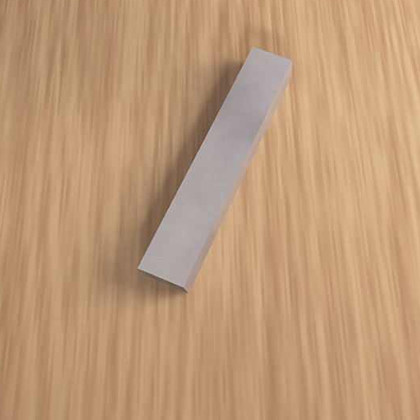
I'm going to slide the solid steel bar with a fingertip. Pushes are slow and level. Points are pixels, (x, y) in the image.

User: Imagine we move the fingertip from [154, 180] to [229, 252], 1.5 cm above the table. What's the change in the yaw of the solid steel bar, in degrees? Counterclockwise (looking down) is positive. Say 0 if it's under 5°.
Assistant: 29
